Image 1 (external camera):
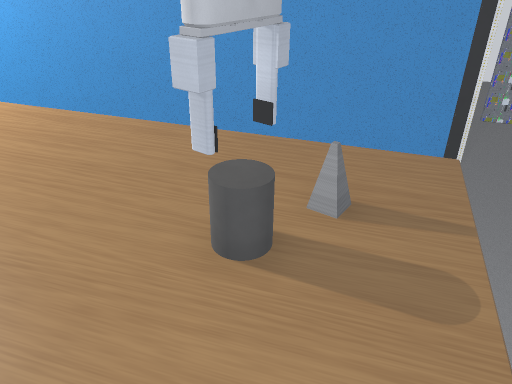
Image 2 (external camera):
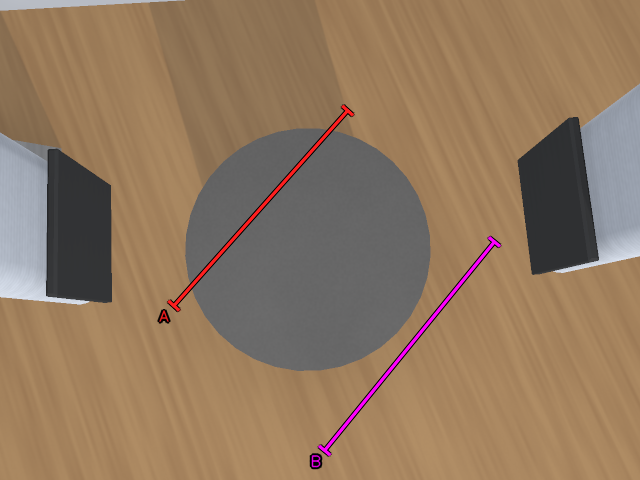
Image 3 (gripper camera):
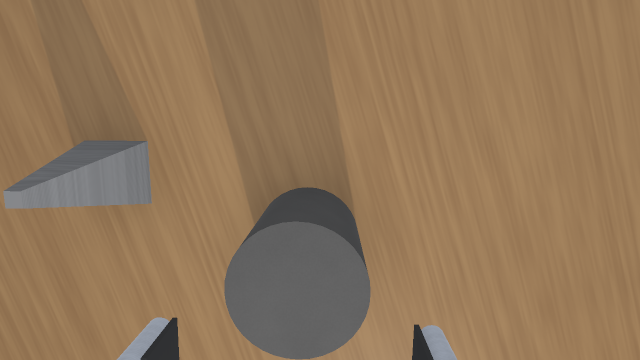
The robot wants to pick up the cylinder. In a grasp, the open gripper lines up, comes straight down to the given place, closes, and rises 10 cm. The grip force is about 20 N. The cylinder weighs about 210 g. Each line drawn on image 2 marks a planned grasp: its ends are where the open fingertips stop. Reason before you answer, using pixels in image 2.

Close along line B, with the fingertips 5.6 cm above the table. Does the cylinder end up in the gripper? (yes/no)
Open fingertips: [324, 450] and [494, 241]
Way in: clear.
The fingers overlap it by 2.1 cm from their tips.
They meet a corner or a slope.
That's too steep for friction to hold.
Answer: no
